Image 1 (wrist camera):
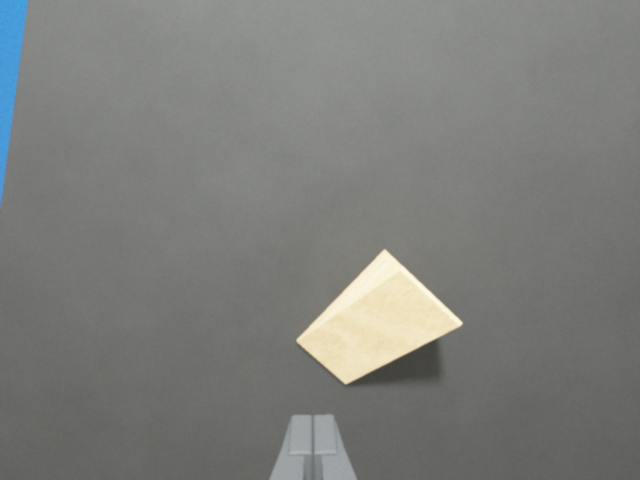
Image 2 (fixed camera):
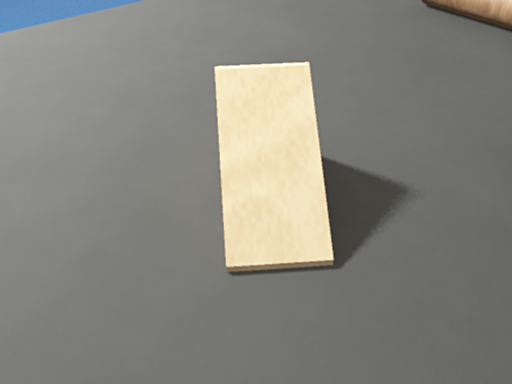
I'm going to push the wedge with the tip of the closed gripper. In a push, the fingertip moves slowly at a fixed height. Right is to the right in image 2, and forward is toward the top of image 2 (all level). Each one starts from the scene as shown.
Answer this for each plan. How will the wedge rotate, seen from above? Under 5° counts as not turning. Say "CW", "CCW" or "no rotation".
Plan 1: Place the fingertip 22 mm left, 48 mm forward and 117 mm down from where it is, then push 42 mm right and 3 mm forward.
CW
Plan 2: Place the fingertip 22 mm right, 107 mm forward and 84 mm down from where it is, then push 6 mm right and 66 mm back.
no rotation
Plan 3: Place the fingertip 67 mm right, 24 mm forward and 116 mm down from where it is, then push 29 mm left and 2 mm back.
CW
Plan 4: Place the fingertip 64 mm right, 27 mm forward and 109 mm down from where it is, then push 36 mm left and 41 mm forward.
CCW
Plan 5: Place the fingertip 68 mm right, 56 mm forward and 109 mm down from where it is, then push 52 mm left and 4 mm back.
CCW
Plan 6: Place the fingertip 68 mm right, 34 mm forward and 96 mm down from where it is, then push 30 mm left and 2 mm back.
no rotation
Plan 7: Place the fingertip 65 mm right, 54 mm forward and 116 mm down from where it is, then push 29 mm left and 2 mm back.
CCW
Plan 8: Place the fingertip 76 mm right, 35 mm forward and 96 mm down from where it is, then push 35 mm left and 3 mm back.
no rotation
